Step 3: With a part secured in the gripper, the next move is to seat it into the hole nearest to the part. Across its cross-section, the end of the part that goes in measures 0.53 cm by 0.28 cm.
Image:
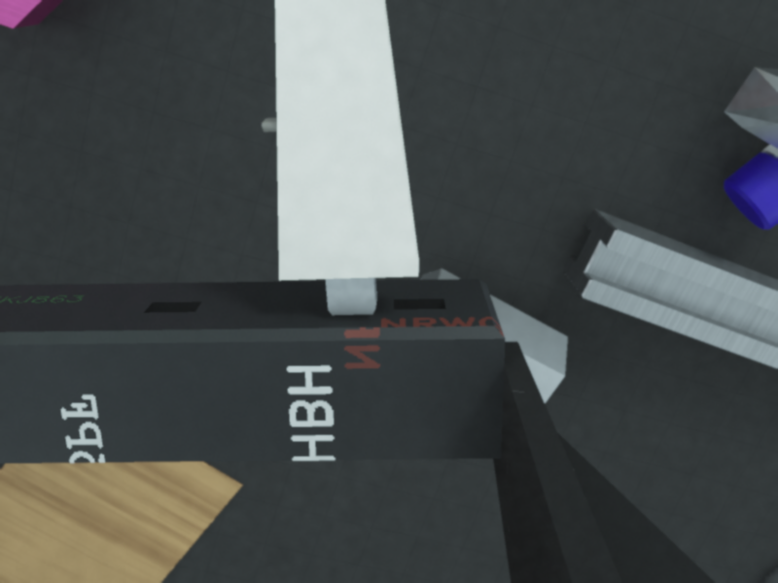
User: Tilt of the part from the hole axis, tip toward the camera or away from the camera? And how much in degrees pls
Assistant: Away, 5°

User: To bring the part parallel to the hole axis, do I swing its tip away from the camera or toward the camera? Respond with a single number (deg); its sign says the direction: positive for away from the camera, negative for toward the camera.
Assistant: -5

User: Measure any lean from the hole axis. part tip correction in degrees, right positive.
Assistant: -2

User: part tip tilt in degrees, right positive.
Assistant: 2

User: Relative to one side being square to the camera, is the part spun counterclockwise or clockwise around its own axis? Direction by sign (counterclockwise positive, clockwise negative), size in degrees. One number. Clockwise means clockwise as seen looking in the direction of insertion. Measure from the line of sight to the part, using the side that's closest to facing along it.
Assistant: -6

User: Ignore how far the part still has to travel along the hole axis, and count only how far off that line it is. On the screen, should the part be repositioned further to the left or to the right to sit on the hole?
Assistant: It should be repositioned further to the right.

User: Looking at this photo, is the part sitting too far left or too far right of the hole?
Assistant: It's sitting too far left.

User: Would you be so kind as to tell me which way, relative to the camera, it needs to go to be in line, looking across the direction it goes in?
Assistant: Away from the camera

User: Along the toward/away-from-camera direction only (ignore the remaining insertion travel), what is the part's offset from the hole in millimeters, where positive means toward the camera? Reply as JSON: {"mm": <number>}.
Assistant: {"mm": 4.0}

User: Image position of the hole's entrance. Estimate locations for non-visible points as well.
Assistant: [419, 304]

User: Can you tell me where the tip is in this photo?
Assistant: [353, 310]

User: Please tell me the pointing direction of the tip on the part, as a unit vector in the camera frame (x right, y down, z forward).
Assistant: [0.05, 0.91, 0.41]

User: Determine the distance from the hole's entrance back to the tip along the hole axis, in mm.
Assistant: 0.9 mm

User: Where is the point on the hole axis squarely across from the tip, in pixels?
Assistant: [419, 297]

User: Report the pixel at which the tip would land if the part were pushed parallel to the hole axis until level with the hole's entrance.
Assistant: [353, 317]
